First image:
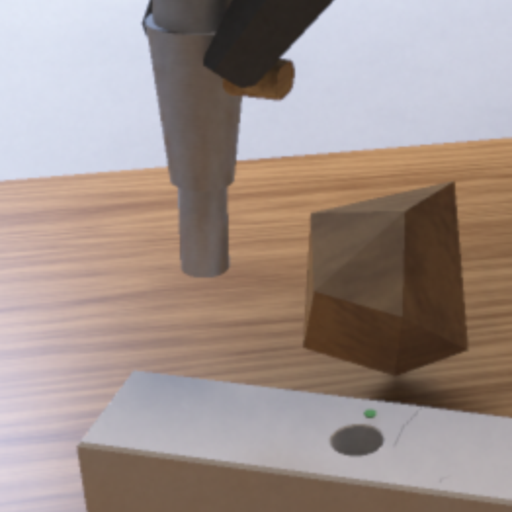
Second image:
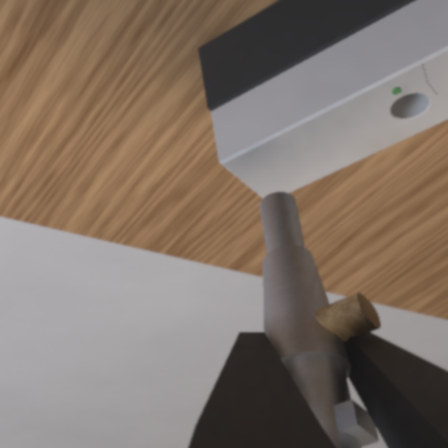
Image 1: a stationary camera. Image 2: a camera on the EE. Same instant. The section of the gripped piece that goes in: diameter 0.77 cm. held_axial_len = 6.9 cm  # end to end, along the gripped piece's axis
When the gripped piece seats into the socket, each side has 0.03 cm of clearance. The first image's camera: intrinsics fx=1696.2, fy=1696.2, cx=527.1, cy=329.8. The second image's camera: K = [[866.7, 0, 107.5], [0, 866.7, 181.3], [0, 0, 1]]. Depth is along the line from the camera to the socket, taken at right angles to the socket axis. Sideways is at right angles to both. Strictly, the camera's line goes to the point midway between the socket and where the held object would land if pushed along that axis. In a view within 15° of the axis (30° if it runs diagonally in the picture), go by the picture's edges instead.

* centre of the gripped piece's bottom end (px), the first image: (205, 268)
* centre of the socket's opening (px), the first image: (357, 439)
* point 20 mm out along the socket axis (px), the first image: (351, 331)
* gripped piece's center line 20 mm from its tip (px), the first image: (201, 151)
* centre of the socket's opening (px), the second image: (410, 106)
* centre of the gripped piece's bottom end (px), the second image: (277, 203)
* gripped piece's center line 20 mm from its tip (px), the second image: (291, 279)
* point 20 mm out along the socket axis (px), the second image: (435, 179)
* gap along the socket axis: 0.0194 m
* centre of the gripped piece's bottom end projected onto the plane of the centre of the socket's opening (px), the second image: (263, 133)
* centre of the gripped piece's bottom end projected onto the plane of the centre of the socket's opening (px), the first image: (215, 369)
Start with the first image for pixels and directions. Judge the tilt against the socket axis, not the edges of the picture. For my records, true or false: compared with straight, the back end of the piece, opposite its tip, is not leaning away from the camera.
False
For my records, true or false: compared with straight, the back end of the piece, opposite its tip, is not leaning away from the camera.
False
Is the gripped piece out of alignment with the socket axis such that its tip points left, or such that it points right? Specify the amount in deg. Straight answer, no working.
3 degrees left
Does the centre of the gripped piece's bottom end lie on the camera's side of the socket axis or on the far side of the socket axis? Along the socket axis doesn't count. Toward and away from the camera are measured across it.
far side
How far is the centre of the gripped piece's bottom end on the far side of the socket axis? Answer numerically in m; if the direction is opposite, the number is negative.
0.0238
